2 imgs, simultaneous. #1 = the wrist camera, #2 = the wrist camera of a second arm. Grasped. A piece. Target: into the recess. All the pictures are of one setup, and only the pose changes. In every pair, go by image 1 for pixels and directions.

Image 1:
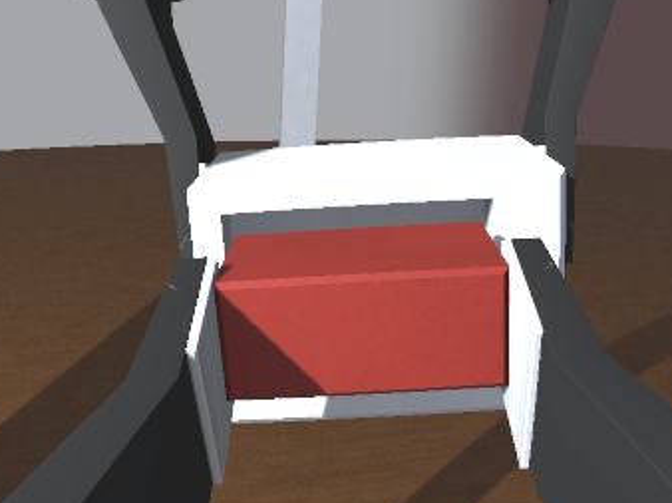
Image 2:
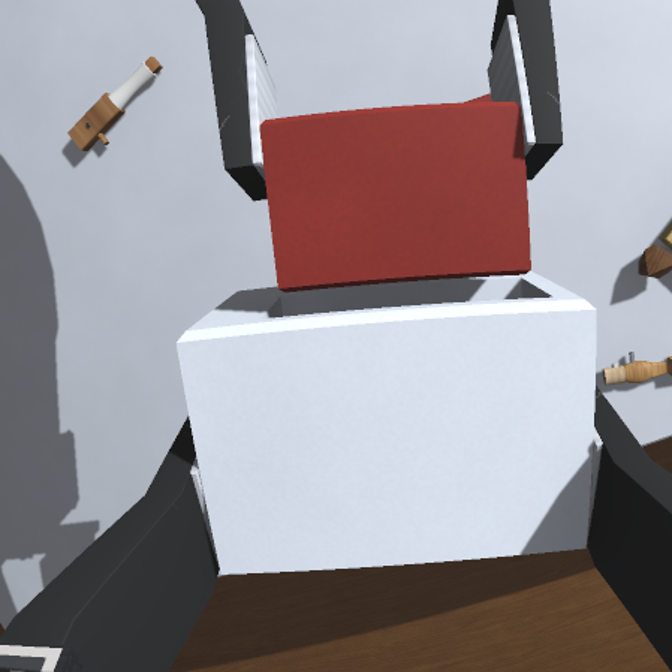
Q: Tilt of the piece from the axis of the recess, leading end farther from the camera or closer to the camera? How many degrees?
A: 0 deg

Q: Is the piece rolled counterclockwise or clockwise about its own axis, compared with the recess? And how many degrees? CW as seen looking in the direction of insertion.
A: 0 deg

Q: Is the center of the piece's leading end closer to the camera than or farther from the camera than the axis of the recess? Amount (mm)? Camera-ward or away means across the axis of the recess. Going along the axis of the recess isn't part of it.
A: 0.0 mm

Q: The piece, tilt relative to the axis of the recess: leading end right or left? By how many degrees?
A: 0 deg
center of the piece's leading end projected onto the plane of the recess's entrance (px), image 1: (360, 272)
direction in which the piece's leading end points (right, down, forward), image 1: [0.06, -0.35, 0.94]
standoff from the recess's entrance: 3.0 mm

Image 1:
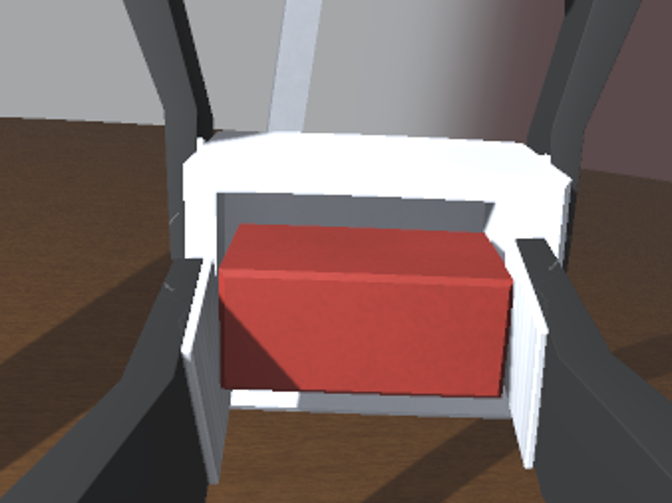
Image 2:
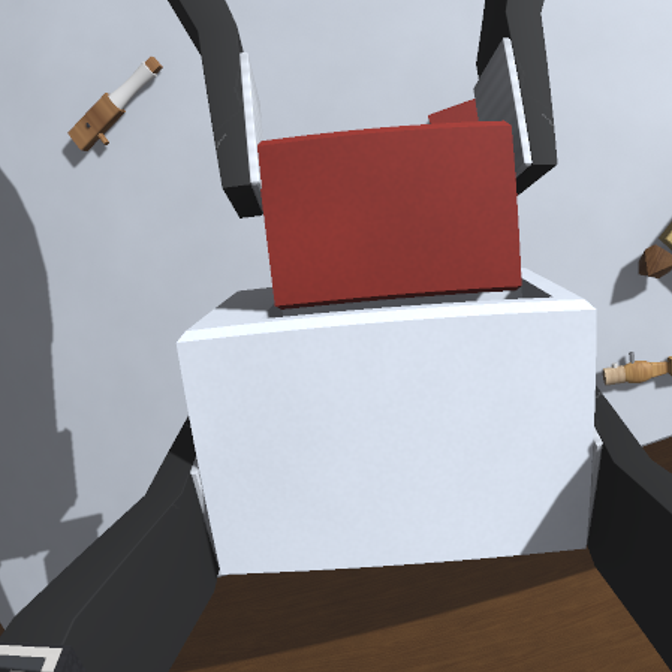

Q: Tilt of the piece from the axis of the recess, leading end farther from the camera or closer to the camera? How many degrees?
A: 0 deg

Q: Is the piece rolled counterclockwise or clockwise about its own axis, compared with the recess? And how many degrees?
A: 0 deg

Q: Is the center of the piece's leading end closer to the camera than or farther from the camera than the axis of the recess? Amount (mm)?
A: 2.1 mm farther

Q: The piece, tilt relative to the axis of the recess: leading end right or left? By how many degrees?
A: 0 deg
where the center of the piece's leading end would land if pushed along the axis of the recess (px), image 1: (360, 277)
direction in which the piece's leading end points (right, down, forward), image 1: [0.06, -0.35, 0.94]
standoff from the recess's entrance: 0.2 mm

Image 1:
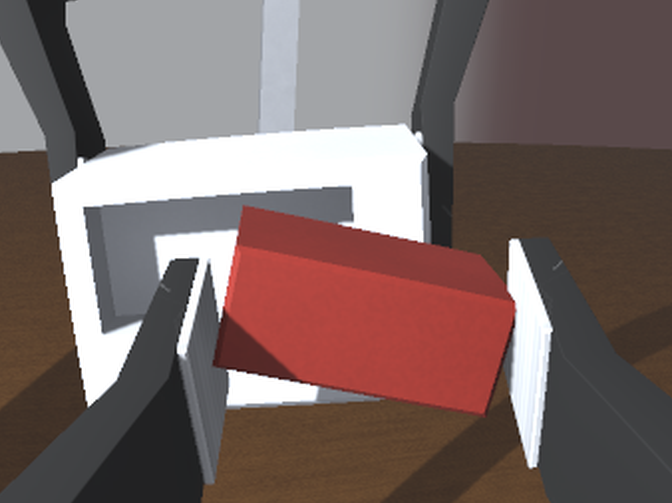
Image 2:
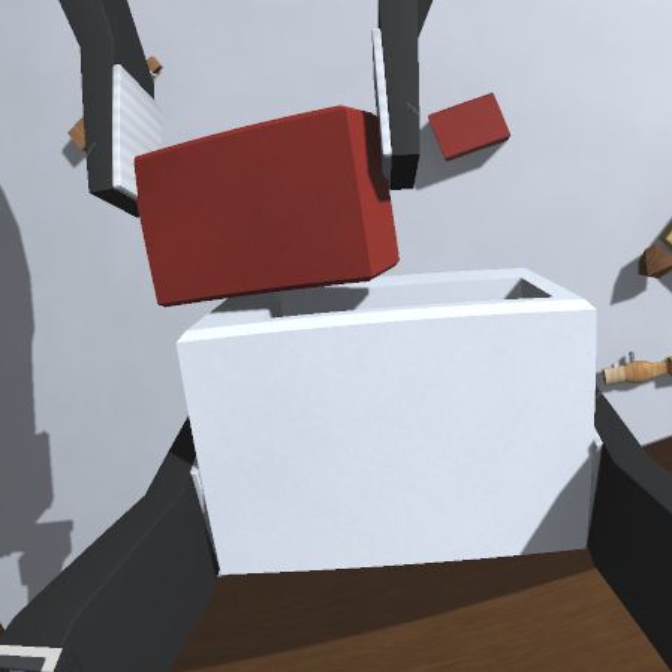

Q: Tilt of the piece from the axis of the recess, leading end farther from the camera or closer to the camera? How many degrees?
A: 1 deg farther

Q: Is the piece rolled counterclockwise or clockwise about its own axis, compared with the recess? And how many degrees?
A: 17 deg clockwise

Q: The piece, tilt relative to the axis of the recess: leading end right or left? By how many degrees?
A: 3 deg left
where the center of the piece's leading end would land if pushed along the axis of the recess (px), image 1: (351, 274)
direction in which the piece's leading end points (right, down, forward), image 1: [-0.01, -0.34, 0.94]
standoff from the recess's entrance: 2.9 mm
